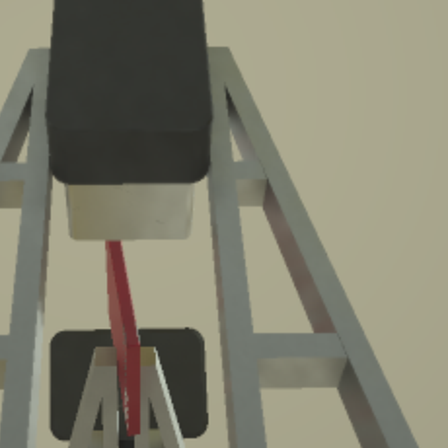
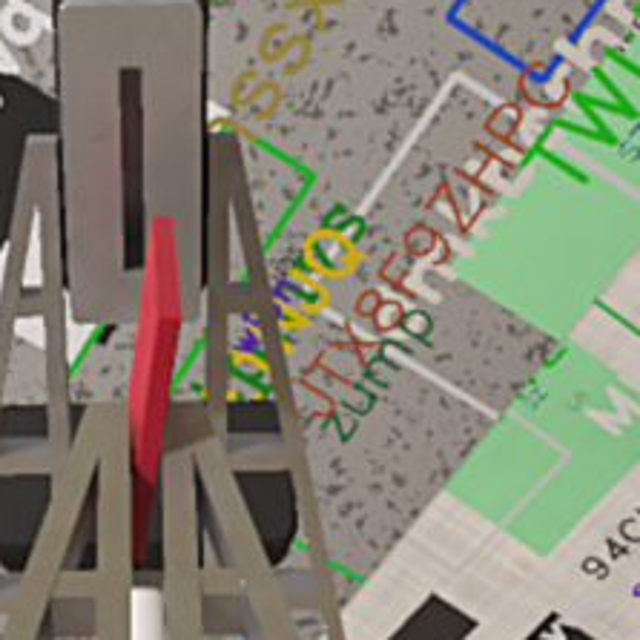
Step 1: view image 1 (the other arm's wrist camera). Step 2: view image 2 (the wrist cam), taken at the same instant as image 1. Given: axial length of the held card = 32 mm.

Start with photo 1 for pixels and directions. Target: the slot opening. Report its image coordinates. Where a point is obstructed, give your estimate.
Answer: x=129, y=131
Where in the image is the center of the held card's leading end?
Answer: x=121, y=276
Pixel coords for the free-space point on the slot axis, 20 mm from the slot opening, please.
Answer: x=130, y=211
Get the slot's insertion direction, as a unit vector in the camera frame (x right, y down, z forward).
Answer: [-0.01, -0.69, -0.72]
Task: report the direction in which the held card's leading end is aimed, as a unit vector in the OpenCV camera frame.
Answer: [-0.01, -0.69, -0.72]
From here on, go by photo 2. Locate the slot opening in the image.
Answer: x=132, y=172
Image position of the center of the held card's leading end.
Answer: x=147, y=322
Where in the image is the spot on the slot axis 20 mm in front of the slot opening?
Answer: x=132, y=217
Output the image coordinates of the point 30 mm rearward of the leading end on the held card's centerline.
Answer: x=150, y=435
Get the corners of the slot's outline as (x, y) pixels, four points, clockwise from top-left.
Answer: x=118, y=67, x=142, y=66, x=145, y=271, x=123, y=271
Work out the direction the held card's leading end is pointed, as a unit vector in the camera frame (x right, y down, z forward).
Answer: [0.00, -0.44, 0.90]
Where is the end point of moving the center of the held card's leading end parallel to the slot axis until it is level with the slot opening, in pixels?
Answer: x=146, y=264
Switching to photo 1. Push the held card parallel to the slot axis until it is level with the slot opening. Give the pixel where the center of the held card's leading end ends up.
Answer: x=119, y=193
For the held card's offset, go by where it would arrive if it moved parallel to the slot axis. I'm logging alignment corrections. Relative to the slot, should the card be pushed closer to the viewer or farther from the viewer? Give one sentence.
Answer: It should be pushed farther from the viewer.
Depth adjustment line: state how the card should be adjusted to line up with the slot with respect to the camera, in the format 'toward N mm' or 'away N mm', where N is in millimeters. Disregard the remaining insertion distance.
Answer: away 11.4 mm
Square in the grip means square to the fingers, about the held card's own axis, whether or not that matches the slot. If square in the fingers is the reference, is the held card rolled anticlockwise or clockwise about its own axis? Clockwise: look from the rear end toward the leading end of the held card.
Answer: clockwise
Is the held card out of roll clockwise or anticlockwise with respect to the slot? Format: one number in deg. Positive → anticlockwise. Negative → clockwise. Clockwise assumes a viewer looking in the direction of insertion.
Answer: -9
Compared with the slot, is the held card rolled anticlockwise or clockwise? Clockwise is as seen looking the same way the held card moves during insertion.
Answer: clockwise
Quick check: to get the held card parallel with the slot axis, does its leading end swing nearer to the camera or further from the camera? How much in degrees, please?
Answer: 0°
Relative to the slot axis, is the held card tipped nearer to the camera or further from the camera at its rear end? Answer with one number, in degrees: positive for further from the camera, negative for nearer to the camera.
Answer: 0
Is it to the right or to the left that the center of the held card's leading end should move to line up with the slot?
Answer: right
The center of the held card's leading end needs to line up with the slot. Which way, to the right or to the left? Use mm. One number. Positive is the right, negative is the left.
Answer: 1.6
